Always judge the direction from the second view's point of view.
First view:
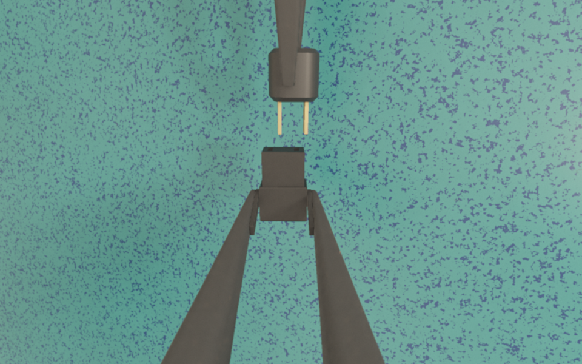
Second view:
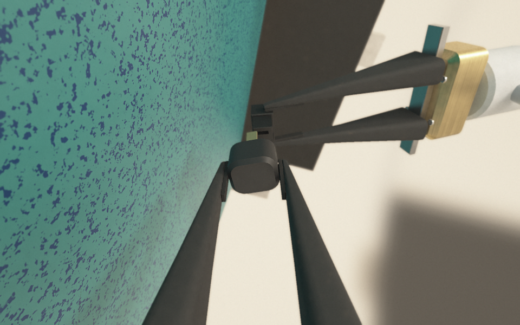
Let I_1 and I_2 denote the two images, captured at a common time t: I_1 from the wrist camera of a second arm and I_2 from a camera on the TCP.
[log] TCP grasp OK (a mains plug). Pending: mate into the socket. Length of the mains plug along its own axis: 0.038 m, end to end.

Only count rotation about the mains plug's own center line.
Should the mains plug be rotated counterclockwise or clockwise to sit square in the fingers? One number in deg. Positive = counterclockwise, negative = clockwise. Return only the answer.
-9
